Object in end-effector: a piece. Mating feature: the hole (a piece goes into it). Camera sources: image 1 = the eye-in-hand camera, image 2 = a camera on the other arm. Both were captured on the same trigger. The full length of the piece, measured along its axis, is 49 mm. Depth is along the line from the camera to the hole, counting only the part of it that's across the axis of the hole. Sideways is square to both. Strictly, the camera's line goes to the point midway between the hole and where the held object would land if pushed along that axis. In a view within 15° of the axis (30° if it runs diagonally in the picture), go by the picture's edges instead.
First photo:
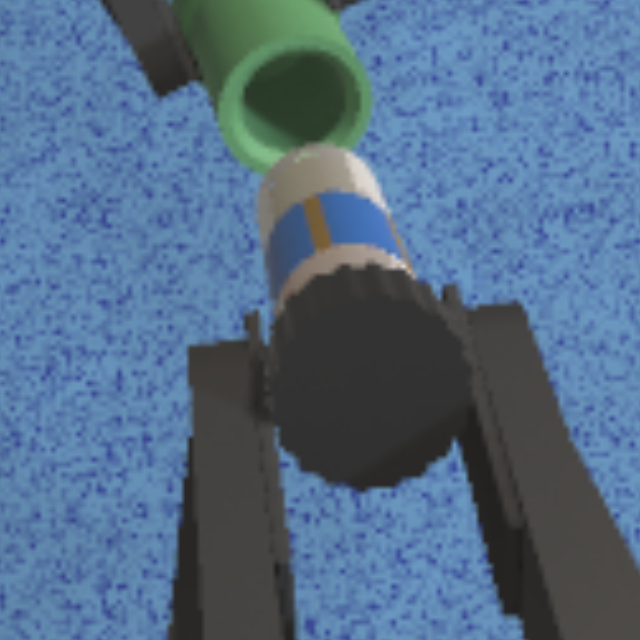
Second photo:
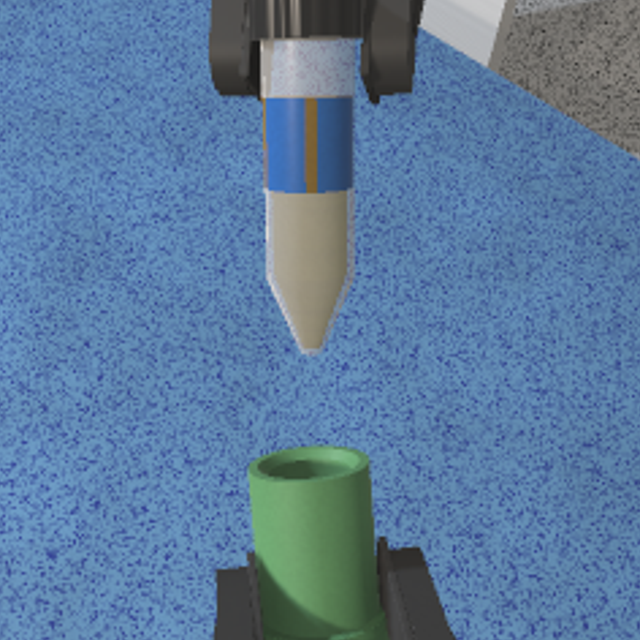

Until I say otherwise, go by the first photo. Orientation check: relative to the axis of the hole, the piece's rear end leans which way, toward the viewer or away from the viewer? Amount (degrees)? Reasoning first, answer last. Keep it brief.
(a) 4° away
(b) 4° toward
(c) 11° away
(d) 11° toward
If it were straight, the piece would be seen about 31° from end-on
It's seen about 20° from end-on
Its rear end leans 31 - 20 = 11° toward the viewer, so its tip points away from the viewer
Answer: d
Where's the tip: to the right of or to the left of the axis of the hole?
left
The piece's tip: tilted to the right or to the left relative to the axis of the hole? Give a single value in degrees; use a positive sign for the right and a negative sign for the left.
3
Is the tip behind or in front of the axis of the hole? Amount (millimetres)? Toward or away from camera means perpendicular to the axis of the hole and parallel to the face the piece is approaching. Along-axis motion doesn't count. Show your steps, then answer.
The first photo: tip at (307, 166), hole at (296, 107)
The second photo: tip at (311, 351), hole at (308, 462)
Let g be the gap along the axis, d the offset away from the first photo's camera, and s the offset to the right in the first photo
s ≈ -1.5 mm
In the first photo it looks 6.1 mm out along the axis: 0.48 g + 0.87 d + 0.01 s = 6.1
In the second photo it looks 15.8 mm out along the axis: 0.96 g + 0.29 d - 0.02 s = 15.8
Solving: g = 17.2 mm, d = -2.4 mm
Answer: in front, 2.4 mm
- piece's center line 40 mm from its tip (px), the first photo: (356, 337)
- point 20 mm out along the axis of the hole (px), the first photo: (334, 193)
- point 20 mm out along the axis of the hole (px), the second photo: (298, 331)
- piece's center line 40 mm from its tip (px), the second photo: (307, 66)
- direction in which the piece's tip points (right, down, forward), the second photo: [0.02, 0.96, 0.28]
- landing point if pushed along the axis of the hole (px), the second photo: (320, 466)
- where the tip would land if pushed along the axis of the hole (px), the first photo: (276, 95)
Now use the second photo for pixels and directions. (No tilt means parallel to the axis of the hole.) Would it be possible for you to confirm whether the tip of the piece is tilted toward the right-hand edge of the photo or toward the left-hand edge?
It is tilted toward the left-hand edge.
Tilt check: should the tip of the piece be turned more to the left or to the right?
right
